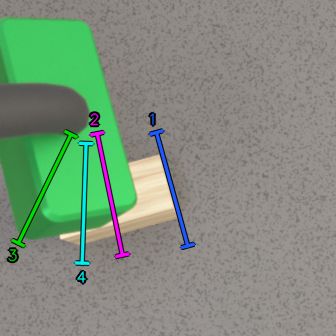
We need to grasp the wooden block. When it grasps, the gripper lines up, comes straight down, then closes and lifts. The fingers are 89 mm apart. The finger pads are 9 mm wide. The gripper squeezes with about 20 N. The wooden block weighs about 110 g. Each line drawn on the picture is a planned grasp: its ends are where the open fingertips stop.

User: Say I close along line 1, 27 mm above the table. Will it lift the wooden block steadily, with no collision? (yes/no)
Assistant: yes
